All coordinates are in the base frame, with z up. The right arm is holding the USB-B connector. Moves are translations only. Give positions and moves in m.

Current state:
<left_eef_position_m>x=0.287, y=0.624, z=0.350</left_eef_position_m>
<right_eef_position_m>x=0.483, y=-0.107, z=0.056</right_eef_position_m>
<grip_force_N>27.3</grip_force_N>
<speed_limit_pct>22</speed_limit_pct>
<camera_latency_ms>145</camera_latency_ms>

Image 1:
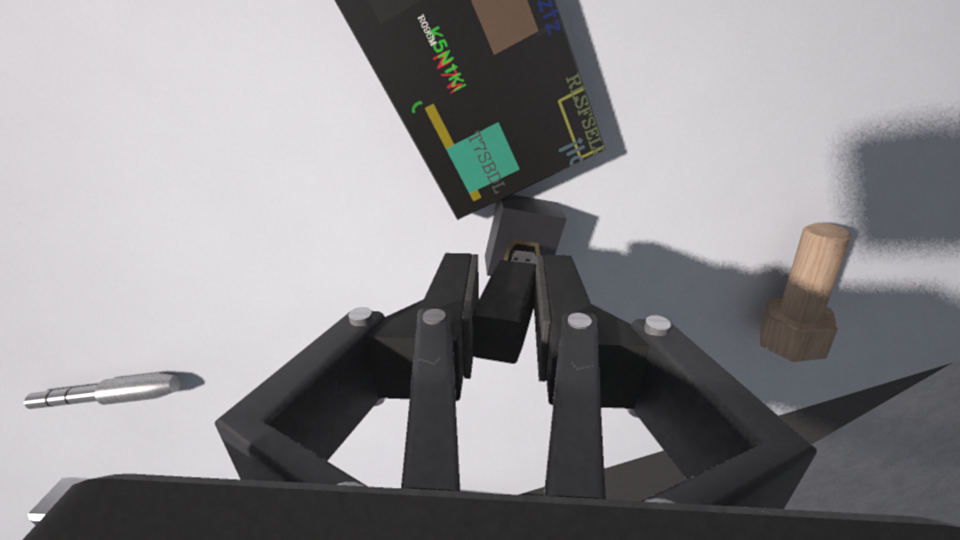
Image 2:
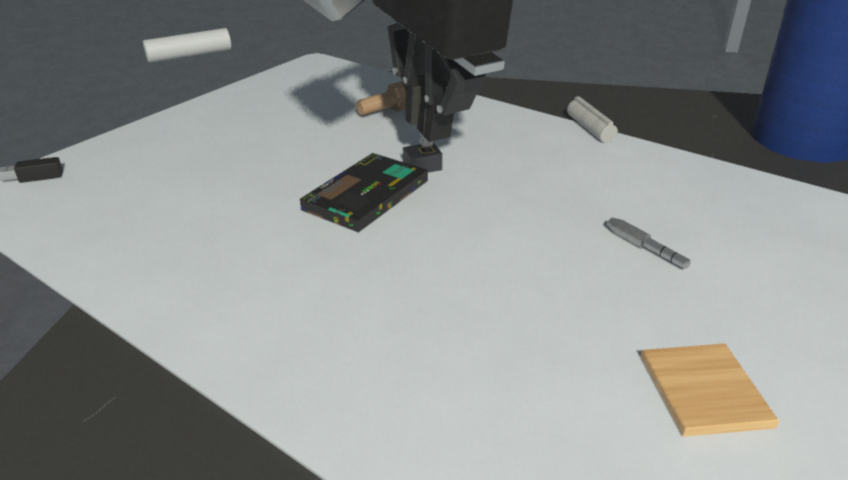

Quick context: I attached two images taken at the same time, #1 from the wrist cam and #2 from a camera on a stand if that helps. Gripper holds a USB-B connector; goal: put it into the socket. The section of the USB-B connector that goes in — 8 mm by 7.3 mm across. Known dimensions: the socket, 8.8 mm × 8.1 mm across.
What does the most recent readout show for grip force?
27.3 N
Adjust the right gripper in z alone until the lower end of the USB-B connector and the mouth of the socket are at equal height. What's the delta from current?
x=0.000, y=0.000, z=-0.006
